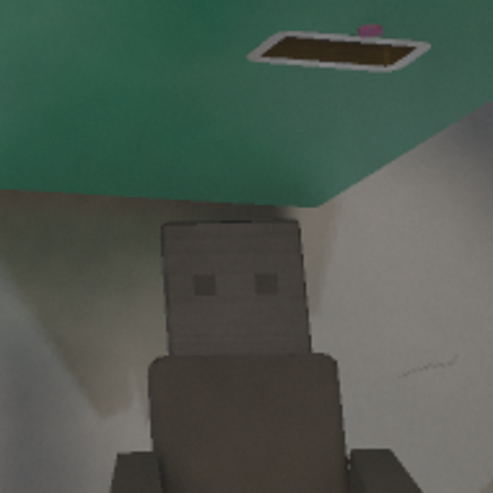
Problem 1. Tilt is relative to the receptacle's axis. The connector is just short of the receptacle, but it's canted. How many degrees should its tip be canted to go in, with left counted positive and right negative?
+2°
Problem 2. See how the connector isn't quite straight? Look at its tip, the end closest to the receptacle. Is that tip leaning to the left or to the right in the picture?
Right
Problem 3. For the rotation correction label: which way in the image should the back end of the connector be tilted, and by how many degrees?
Right, 2°
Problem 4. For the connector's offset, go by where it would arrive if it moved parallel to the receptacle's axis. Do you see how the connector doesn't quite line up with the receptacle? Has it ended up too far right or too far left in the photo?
It's ended up too far left.
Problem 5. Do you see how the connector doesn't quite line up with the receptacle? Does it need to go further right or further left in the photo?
It needs to go further right.
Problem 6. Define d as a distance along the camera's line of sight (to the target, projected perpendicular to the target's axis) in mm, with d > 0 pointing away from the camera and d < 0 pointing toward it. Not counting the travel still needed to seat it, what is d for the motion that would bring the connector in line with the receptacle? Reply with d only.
-15.4
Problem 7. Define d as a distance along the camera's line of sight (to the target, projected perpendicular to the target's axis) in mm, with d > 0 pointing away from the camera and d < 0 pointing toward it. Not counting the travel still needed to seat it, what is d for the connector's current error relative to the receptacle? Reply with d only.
15.4
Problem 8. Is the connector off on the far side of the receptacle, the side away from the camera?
Yes
